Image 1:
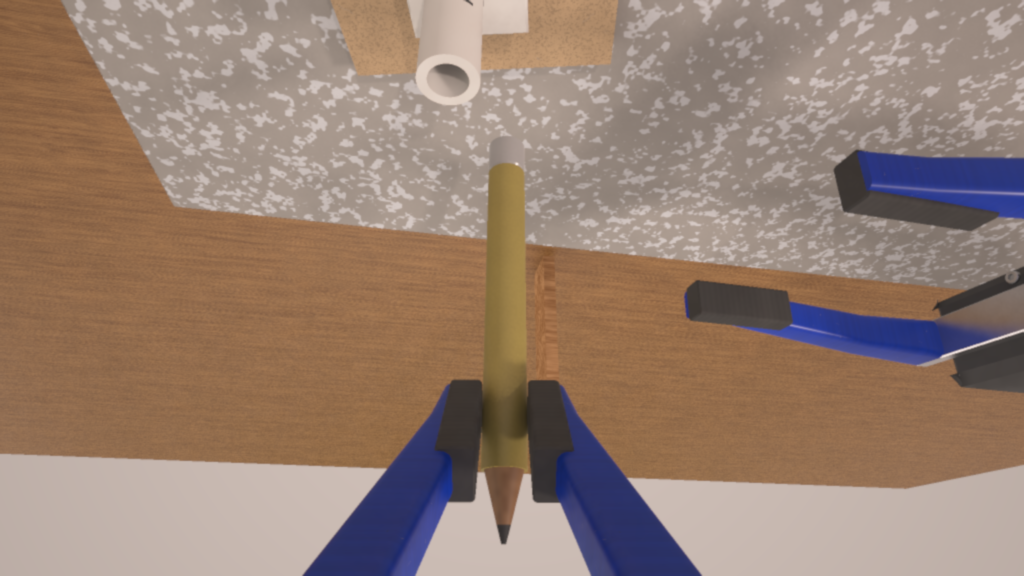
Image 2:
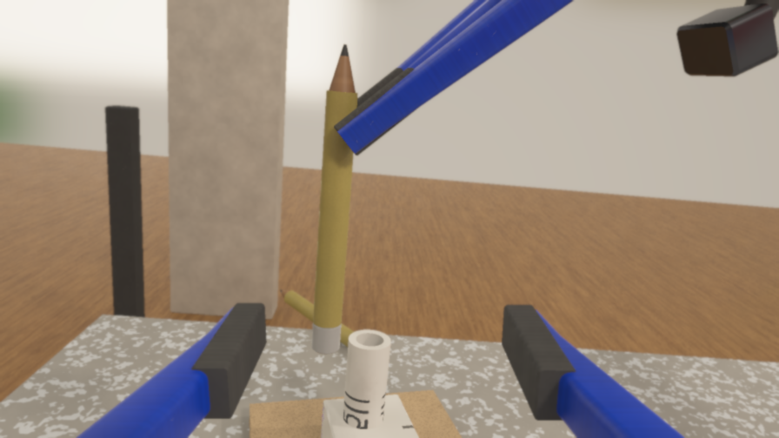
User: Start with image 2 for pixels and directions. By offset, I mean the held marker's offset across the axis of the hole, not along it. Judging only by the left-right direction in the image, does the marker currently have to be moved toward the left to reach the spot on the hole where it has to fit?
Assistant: No
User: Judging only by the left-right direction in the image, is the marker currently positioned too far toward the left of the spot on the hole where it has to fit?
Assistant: Yes
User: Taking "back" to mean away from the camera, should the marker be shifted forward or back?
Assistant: back
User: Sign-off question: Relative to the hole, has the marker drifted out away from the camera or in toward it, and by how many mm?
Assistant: In toward the camera, 23.3 mm
